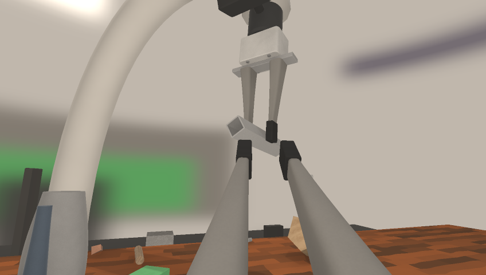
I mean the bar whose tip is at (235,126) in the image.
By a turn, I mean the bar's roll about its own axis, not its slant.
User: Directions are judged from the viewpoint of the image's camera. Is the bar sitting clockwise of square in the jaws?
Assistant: No
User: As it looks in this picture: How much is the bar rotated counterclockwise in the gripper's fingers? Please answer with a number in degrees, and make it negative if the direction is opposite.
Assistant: 31
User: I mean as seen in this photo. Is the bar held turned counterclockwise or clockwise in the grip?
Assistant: Counterclockwise
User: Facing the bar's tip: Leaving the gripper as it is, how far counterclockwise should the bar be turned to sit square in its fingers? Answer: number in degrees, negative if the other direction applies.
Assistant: -31
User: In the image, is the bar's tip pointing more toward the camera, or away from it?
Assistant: Toward
